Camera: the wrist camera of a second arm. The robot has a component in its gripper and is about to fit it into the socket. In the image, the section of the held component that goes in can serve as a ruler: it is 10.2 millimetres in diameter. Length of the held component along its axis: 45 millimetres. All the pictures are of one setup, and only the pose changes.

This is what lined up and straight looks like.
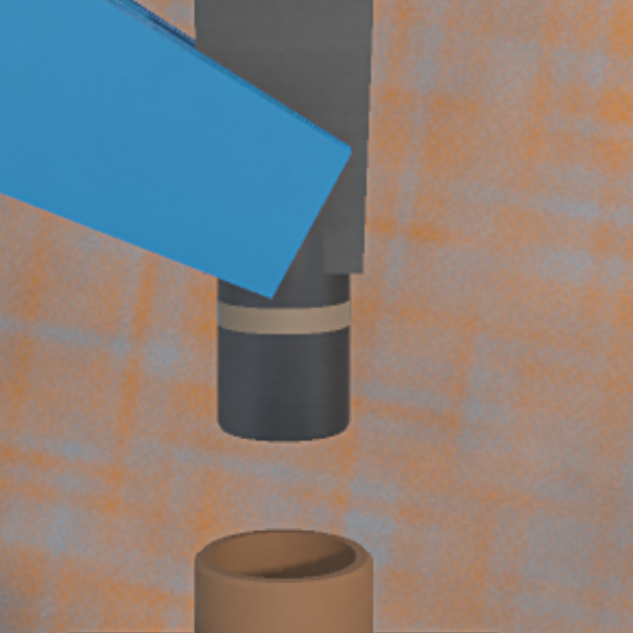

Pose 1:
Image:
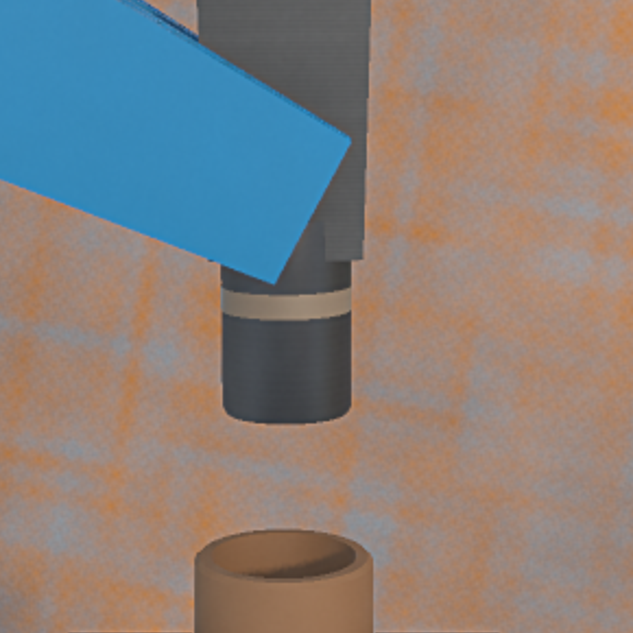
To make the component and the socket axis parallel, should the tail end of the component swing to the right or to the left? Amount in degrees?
0.4° right
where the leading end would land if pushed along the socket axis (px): [287, 541]

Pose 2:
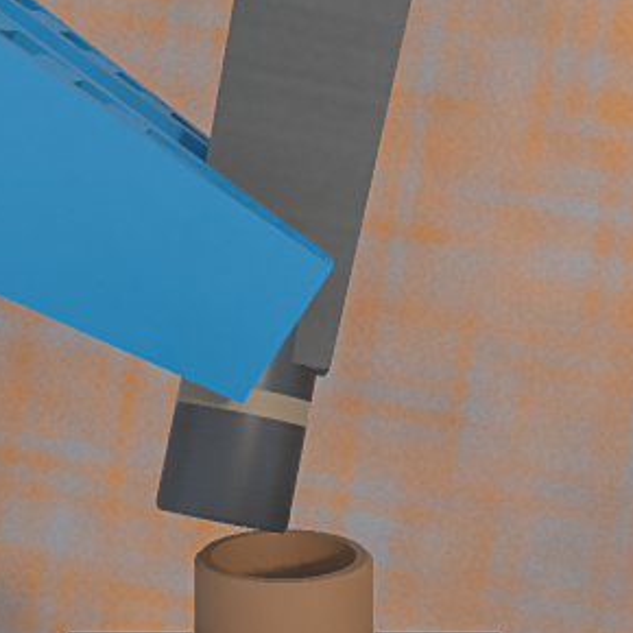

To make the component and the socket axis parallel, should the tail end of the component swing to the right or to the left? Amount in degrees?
11.2° left
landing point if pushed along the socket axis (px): [220, 564]

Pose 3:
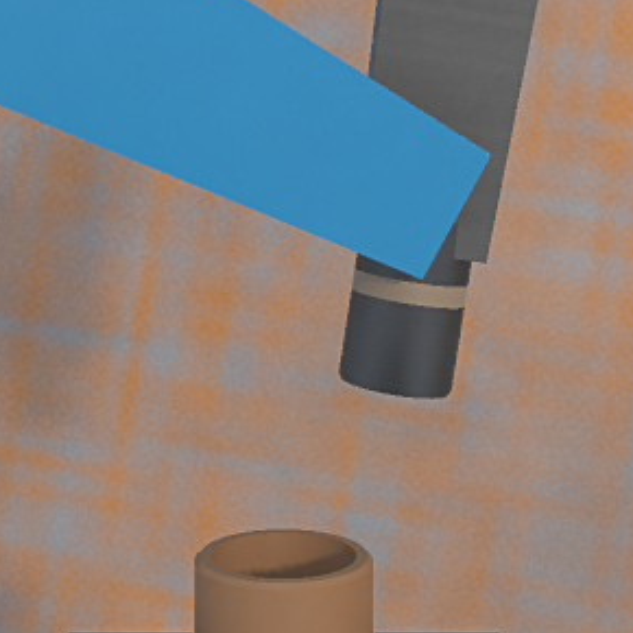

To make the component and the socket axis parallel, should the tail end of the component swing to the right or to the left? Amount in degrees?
8.6° left
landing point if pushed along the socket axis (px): [393, 482]

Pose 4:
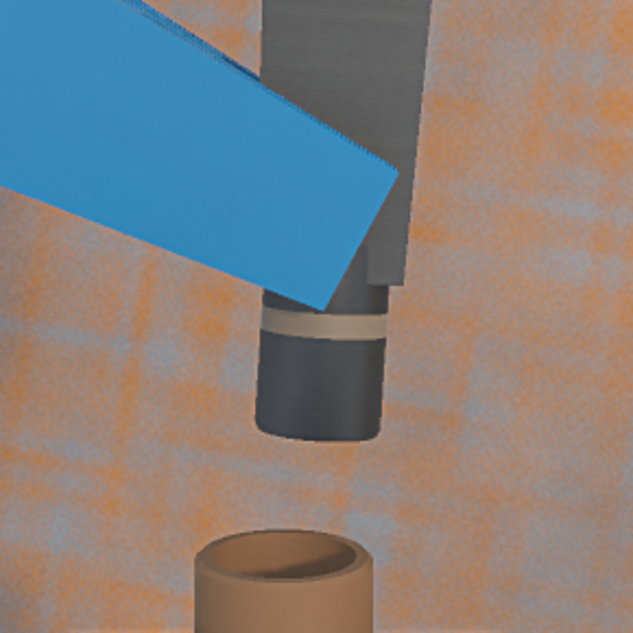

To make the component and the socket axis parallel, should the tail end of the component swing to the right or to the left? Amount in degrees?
3.6° left
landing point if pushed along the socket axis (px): [317, 529]

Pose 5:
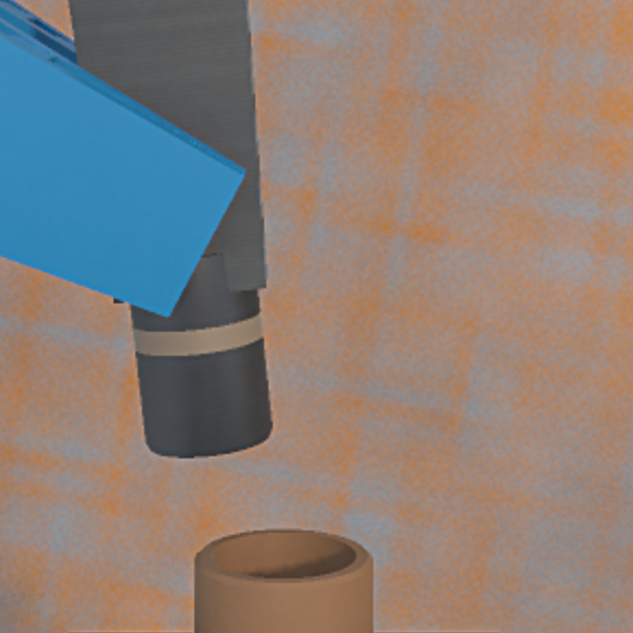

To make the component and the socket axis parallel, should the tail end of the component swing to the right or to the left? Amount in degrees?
5.9° right
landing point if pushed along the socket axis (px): [210, 536]

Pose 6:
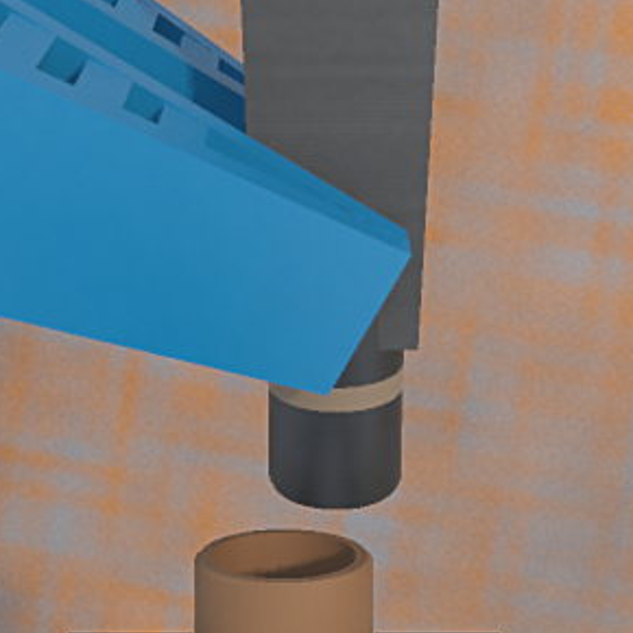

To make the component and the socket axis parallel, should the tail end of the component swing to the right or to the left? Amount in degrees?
0.1° right
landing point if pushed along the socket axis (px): [334, 553]

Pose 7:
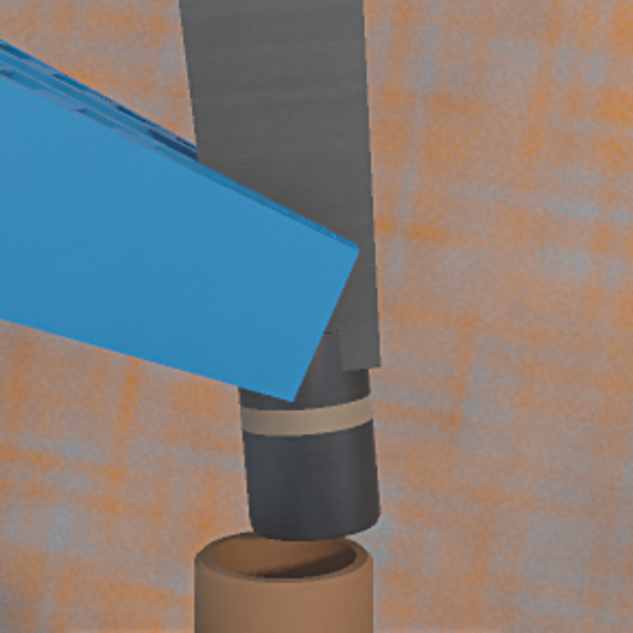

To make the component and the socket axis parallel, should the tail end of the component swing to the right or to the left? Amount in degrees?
4.9° right
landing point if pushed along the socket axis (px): [315, 551]
